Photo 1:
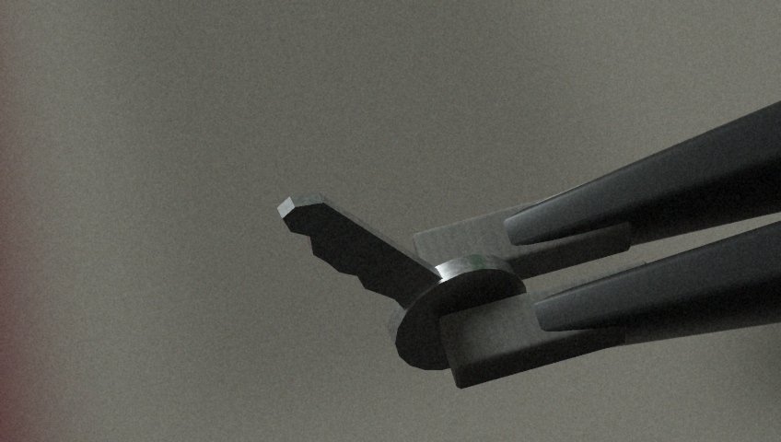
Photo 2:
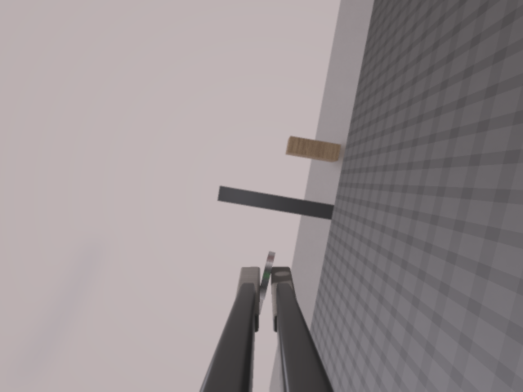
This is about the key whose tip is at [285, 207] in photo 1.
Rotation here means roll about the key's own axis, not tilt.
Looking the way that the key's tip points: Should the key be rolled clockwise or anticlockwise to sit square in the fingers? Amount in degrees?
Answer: Anticlockwise, 13 degrees
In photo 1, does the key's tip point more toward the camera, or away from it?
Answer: Toward
